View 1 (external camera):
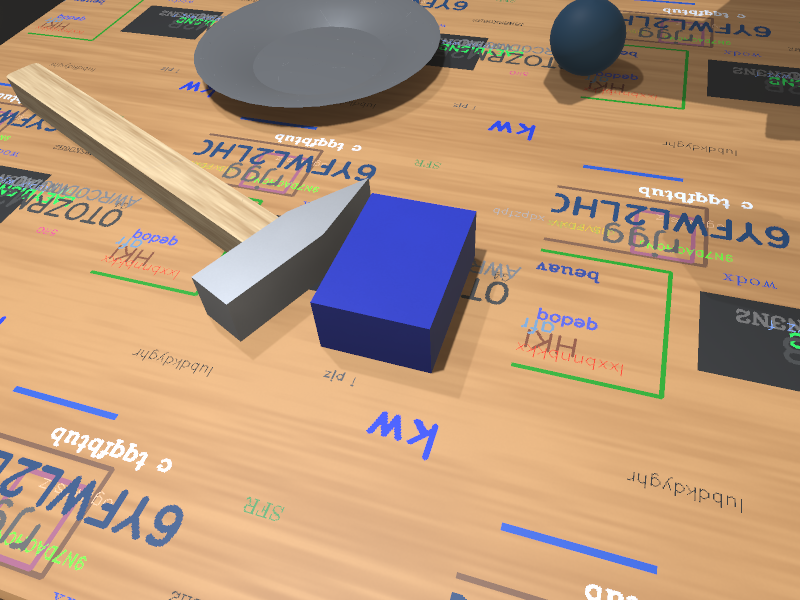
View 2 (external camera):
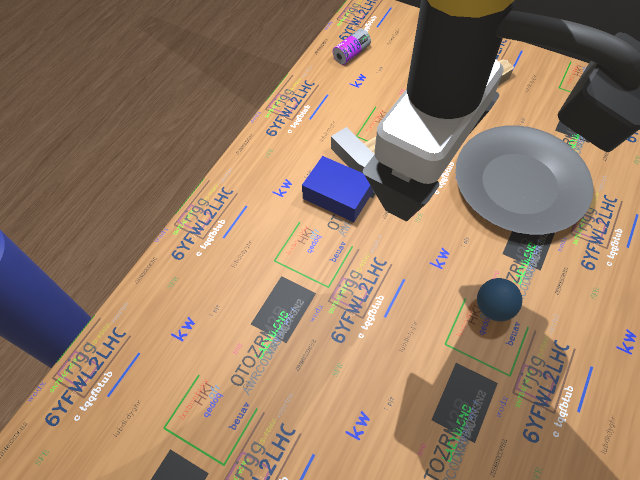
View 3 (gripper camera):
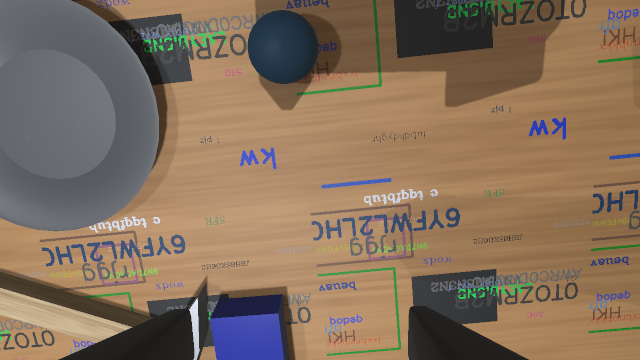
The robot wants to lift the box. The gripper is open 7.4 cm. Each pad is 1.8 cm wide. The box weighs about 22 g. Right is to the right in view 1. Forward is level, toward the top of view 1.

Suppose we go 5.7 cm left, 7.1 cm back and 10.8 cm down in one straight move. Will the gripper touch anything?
No.
